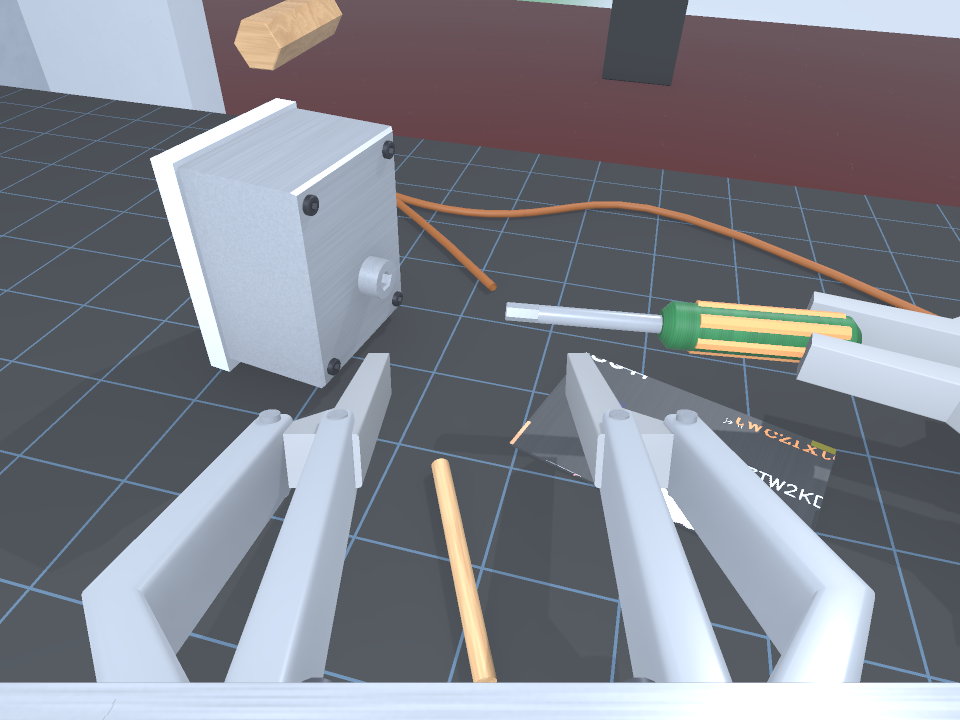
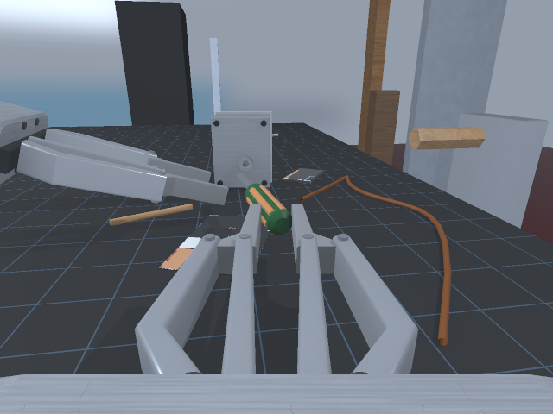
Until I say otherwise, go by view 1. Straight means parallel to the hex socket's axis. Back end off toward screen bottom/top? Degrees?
Toward screen top, 10°
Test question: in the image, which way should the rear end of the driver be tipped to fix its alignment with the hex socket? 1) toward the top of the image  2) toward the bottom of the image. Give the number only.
2
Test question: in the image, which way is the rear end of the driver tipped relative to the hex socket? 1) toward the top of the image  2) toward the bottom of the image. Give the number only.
1
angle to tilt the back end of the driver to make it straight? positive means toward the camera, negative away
+15°
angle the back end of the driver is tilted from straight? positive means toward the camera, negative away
-15°
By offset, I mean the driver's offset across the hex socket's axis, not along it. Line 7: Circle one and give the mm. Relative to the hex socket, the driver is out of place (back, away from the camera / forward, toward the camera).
Forward, toward the camera, 2.0 mm
